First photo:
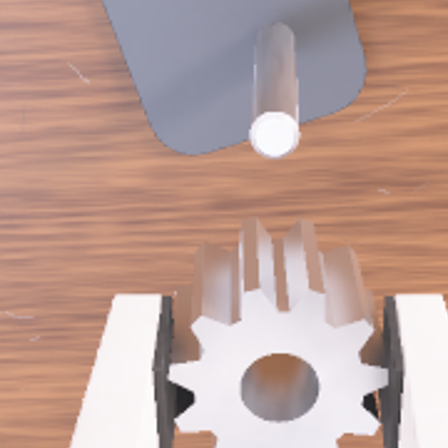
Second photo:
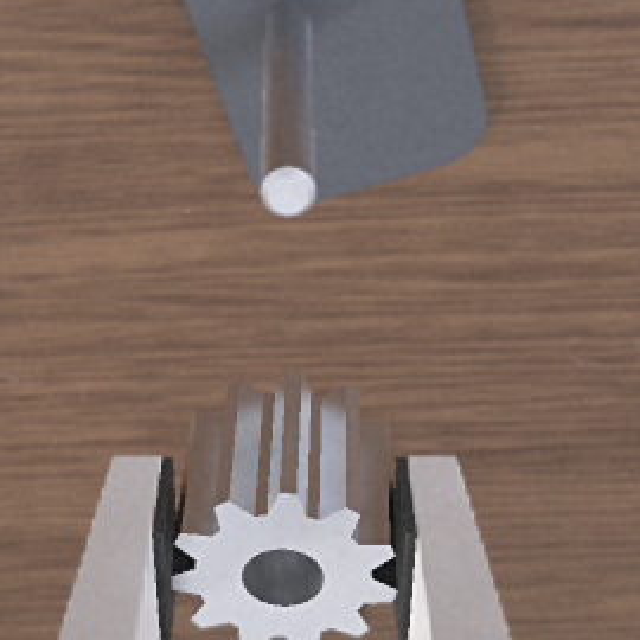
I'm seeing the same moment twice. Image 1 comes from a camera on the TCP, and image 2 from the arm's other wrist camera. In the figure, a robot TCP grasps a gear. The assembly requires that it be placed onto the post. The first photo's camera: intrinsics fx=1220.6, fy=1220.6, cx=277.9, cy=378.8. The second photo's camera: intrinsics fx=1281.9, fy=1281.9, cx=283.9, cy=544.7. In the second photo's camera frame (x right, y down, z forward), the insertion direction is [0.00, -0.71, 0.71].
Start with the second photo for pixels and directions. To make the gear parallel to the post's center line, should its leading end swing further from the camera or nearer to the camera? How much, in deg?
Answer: 0 degrees
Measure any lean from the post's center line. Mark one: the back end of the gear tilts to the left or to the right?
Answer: left
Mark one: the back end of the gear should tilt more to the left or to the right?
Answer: right
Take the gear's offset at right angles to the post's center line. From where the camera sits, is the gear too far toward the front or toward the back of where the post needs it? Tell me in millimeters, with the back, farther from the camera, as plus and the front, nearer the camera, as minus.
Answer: -1.5 mm
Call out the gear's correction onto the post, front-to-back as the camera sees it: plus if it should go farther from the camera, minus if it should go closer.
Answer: +1.5 mm
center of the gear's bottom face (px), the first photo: (273, 307)
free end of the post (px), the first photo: (274, 137)
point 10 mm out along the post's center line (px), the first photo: (274, 155)
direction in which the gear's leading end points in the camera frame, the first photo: [-0.04, -0.49, 0.87]
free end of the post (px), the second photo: (288, 195)
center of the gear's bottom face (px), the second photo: (289, 454)
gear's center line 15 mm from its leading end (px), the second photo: (285, 535)
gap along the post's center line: 68.4 mm
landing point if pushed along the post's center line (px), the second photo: (288, 187)
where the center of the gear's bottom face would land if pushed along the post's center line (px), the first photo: (275, 145)
